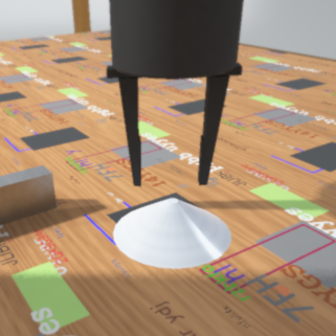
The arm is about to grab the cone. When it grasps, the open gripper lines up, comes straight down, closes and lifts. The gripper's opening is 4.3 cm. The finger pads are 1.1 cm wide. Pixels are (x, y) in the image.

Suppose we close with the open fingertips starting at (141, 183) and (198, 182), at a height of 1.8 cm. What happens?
The fingers miss it, and close on air.
